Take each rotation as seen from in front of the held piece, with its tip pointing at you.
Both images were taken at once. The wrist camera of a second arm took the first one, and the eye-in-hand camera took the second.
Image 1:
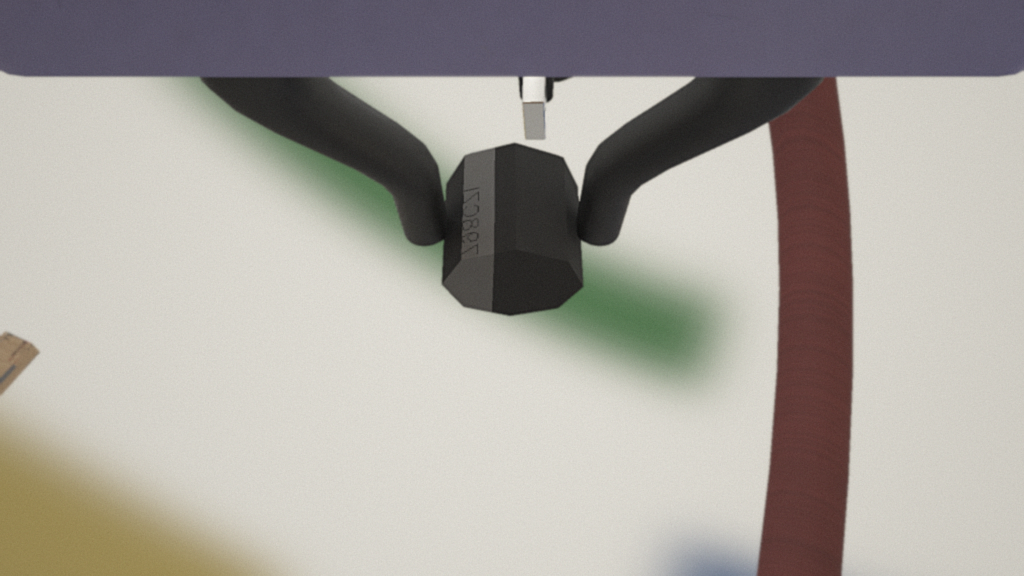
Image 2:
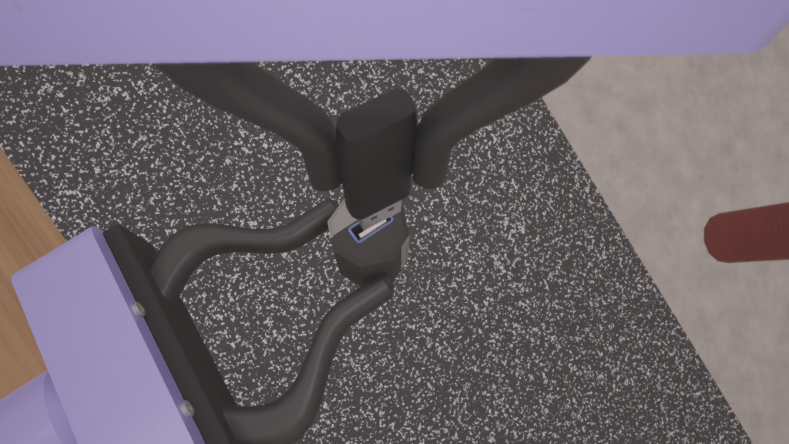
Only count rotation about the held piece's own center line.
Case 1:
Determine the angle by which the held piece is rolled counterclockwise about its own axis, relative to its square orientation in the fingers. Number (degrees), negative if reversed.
-28
